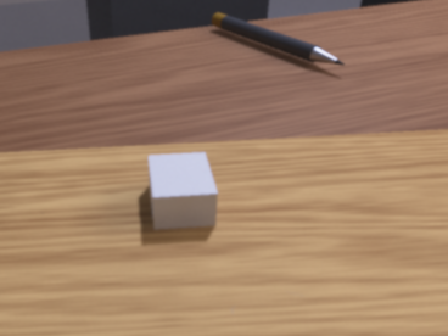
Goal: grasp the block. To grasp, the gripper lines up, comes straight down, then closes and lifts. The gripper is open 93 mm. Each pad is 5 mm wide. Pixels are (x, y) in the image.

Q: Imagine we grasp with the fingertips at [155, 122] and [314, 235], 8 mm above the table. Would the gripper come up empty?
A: Yes
